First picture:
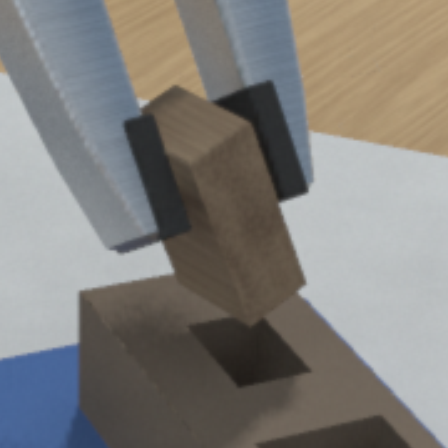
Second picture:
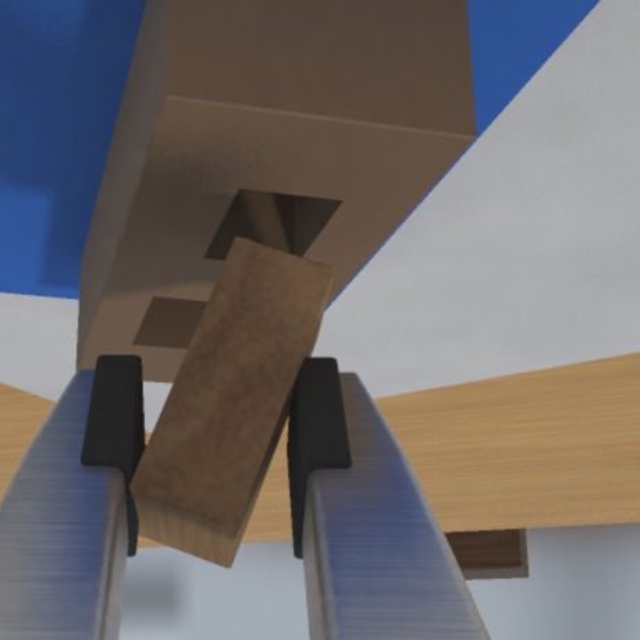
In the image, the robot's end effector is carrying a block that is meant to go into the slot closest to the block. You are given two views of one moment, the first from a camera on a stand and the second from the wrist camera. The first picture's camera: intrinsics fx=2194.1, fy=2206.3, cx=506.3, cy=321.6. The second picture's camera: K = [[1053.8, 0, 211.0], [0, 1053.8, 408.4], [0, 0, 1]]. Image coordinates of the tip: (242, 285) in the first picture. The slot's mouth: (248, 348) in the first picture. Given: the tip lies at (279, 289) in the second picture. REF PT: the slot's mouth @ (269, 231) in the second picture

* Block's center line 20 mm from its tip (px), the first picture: (210, 199)
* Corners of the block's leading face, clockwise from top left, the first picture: (179, 285), (234, 243), (307, 285), (251, 328)
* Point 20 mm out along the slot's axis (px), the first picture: (254, 252)
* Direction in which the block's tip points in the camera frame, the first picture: [0.20, 0.74, 0.64]
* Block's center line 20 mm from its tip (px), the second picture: (229, 416)
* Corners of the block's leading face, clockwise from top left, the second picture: (236, 233), (336, 267), (317, 338), (231, 308)
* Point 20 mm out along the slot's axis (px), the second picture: (269, 362)
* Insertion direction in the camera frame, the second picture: [0.01, -0.96, 0.28]
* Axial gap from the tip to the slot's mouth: 10.8 mm
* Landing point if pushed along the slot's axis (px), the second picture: (279, 218)
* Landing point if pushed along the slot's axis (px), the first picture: (240, 336)
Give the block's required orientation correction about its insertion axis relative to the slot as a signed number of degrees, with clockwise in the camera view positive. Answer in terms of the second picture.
13°
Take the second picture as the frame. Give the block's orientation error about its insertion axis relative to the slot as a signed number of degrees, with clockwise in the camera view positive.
-13°
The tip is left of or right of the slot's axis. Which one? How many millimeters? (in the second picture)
1.5 mm right
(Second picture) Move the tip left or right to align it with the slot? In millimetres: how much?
1.5 mm left
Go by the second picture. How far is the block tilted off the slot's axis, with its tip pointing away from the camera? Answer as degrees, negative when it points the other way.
6
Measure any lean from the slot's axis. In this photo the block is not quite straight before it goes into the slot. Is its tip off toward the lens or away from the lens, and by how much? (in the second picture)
Away from the lens, 6°
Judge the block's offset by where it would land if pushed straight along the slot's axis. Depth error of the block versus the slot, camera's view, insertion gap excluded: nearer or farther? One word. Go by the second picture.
nearer
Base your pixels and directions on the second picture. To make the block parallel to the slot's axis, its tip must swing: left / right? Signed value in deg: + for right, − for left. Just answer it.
-20
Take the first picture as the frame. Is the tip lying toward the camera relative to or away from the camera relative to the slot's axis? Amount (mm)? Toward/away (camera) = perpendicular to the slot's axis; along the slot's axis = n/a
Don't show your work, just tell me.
4.0 mm away
